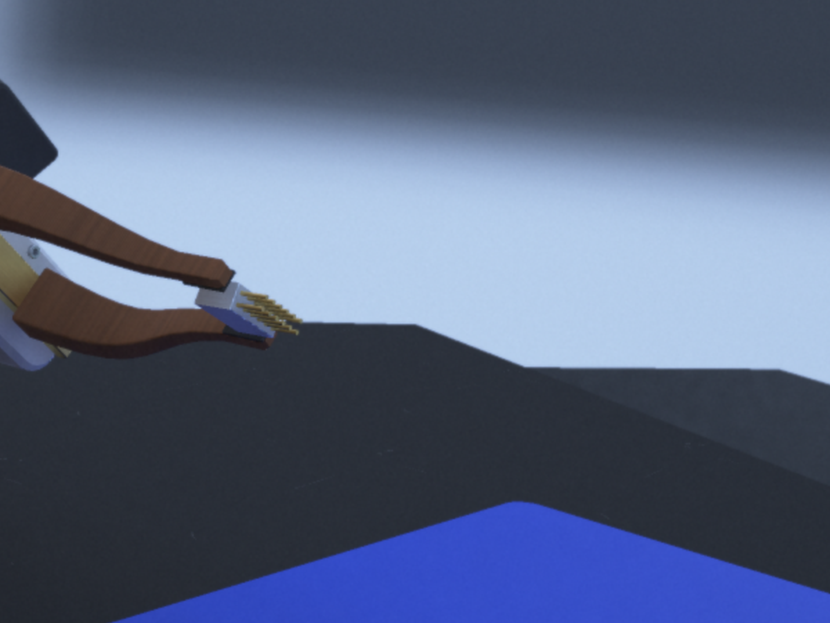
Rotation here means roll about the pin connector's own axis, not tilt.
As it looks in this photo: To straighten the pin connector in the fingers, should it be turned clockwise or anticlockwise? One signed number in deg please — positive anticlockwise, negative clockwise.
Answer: -14
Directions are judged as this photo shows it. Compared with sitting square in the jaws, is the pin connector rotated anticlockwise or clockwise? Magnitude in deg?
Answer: anticlockwise, 14°
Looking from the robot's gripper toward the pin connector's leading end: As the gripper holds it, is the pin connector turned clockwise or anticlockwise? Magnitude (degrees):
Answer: clockwise, 14°
